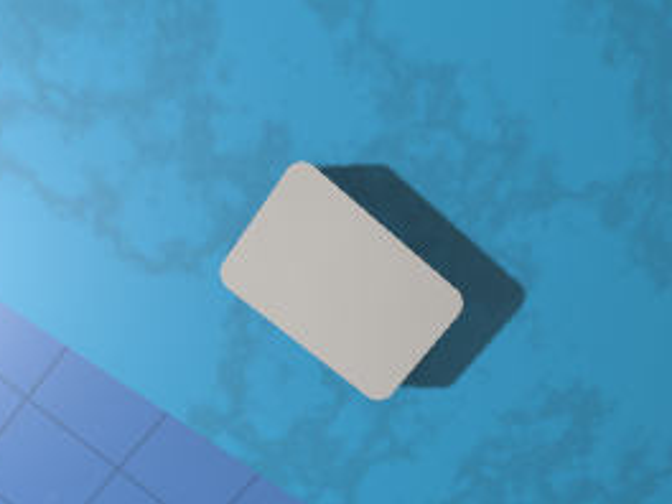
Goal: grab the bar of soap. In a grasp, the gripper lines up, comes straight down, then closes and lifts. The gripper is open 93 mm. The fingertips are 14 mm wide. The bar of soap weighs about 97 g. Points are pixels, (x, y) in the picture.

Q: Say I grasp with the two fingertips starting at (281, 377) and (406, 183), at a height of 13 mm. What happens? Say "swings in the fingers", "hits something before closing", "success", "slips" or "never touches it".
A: success
